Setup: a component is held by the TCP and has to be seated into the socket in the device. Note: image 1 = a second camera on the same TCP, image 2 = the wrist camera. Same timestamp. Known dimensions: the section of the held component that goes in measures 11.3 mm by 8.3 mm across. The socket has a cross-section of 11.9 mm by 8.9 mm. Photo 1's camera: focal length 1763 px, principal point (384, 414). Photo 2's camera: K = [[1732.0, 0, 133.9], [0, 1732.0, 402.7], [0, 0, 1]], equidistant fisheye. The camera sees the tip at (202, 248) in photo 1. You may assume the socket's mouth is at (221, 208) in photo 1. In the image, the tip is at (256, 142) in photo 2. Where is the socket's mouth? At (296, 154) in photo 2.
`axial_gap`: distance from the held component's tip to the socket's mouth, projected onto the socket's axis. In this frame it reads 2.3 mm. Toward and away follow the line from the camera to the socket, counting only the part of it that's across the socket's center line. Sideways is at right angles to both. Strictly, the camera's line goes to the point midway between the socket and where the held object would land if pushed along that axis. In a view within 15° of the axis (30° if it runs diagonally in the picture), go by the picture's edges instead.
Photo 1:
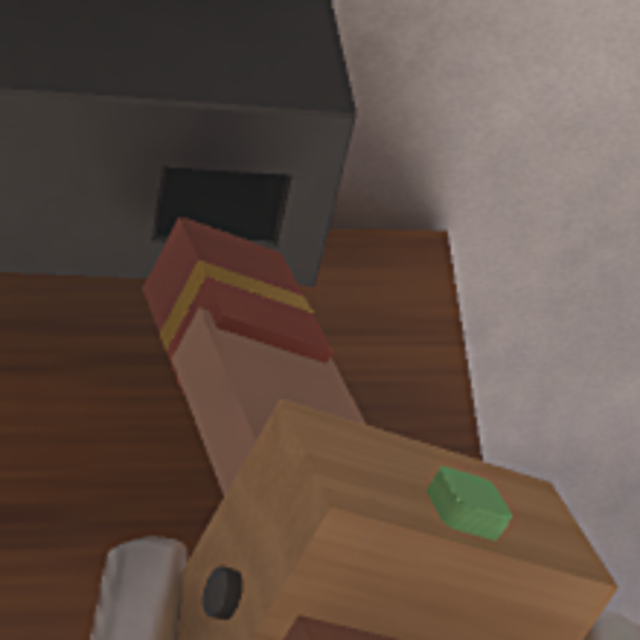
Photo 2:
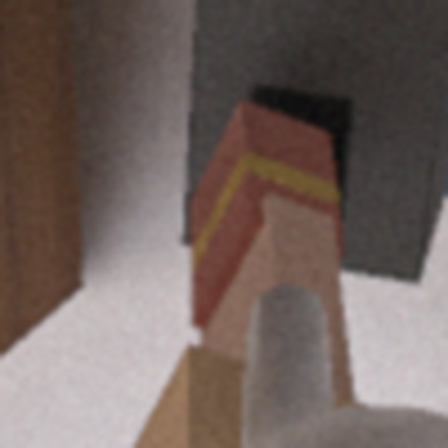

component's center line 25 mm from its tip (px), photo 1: (262, 380)
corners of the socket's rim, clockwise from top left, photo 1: (166, 170), (287, 178), (273, 244), (156, 238)
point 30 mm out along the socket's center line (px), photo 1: (251, 433)
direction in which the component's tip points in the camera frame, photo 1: [-0.29, -0.54, 0.79]
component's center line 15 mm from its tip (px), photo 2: (262, 232)
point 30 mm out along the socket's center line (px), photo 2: (220, 306)
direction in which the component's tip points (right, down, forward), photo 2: [0.02, -0.62, 0.78]
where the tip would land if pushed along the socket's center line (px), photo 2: (262, 132)
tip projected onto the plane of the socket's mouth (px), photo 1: (200, 233)
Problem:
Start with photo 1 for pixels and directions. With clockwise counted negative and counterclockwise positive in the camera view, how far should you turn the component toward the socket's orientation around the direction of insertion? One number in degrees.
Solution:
+21°
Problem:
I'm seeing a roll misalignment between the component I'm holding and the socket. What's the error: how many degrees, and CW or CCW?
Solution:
21° CW
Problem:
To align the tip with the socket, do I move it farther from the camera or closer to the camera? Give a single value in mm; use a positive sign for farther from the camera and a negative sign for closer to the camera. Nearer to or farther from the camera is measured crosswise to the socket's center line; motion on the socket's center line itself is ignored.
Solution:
-3
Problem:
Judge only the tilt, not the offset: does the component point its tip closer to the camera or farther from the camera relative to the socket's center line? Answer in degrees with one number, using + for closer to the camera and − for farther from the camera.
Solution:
-13
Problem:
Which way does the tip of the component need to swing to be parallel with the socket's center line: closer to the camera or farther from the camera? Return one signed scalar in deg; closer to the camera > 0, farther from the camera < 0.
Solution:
13
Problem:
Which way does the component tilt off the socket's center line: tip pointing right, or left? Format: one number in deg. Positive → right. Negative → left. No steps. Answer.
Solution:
-9
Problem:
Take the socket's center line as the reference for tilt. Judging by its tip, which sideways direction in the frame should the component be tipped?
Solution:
Right
